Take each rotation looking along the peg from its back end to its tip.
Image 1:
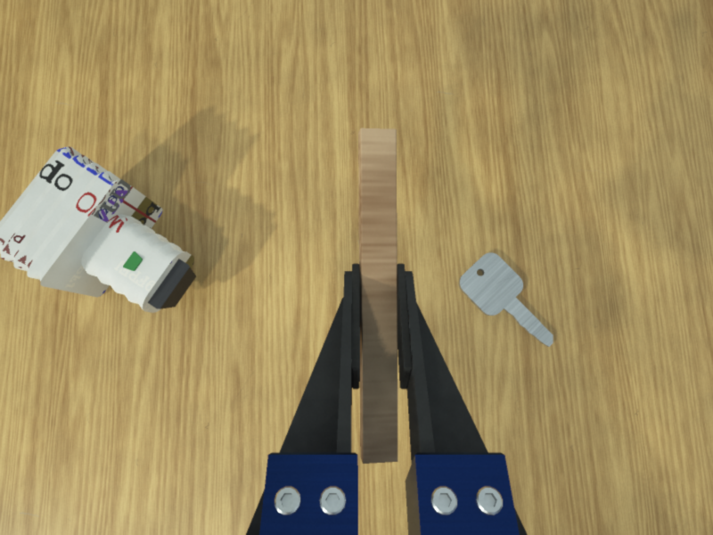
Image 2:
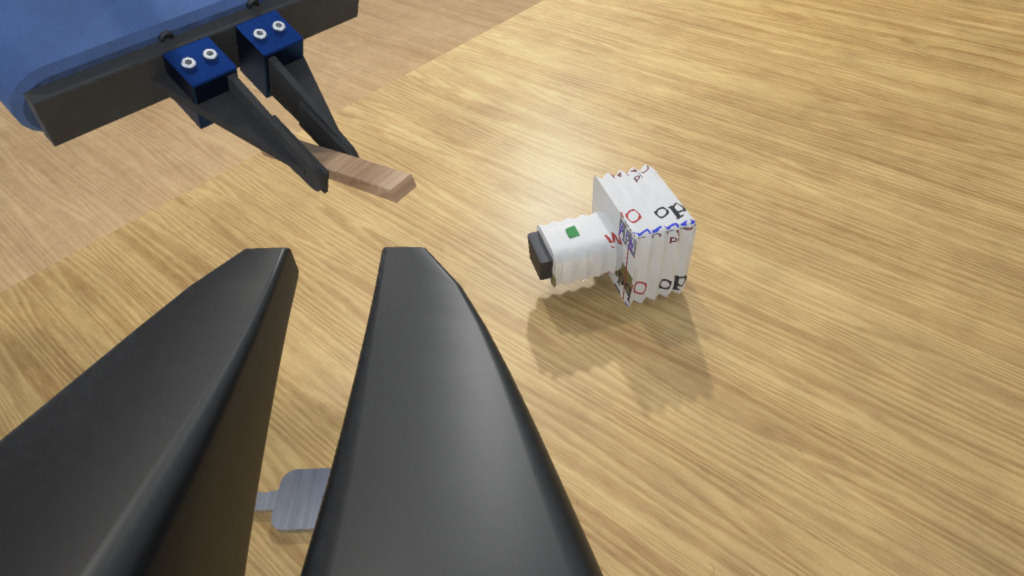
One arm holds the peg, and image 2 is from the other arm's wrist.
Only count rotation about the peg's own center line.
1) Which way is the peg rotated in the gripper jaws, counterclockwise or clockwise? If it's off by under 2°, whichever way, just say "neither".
Clockwise

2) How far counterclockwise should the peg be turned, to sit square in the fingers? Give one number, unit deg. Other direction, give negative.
6.8
